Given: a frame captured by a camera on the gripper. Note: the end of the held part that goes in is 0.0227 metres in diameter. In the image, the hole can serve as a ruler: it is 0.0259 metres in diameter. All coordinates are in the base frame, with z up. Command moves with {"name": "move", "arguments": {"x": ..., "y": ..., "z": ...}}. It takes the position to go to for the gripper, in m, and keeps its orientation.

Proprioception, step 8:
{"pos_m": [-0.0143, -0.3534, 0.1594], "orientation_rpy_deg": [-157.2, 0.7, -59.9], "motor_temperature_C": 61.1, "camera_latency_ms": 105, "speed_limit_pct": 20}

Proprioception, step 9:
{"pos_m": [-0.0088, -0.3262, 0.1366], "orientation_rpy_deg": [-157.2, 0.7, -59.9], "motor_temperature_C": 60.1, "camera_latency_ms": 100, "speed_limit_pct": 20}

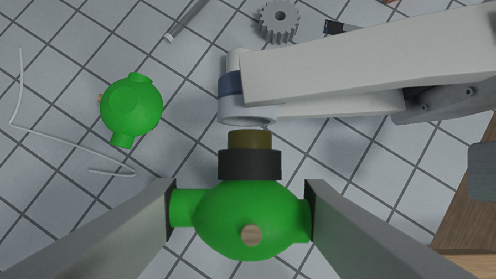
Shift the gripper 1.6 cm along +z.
{"name": "move", "arguments": {"x": -0.0088, "y": -0.3262, "z": 0.1526}}
